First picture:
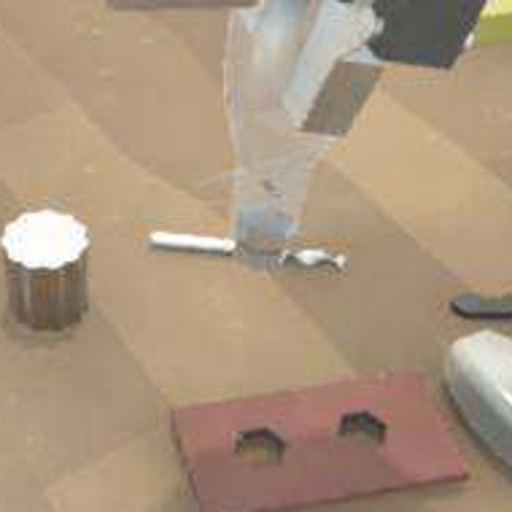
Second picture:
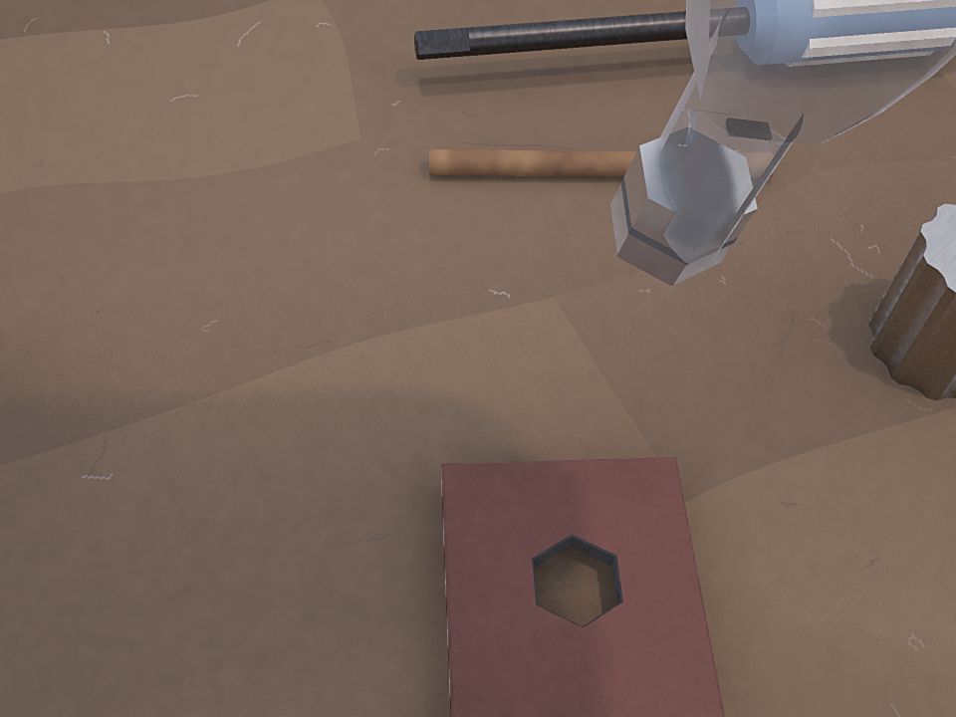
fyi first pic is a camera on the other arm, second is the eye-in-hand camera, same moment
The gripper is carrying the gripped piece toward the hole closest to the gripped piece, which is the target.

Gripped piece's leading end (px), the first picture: (258,257)
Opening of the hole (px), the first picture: (260,447)
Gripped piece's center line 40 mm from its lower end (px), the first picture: (292,60)
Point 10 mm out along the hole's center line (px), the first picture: (265,421)
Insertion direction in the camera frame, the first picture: [-0.03, 0.63, 0.78]
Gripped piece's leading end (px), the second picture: (662,237)
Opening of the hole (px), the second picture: (577,579)
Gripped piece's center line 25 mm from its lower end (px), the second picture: (784,31)
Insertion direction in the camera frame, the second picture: [-0.04, 0.58, 0.81]
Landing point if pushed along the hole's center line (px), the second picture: (582,535)
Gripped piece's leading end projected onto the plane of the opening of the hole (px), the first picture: (232,446)
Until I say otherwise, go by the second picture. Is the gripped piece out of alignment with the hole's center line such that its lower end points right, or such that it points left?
Left
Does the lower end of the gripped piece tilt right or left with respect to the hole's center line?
Left
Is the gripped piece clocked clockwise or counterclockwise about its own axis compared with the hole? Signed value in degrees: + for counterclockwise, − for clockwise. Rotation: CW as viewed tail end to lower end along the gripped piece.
0
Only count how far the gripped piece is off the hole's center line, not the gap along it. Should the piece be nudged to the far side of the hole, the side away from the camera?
No
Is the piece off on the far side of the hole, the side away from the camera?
Yes
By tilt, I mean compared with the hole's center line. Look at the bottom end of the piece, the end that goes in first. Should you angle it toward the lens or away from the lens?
toward
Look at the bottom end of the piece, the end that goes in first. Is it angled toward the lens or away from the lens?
away
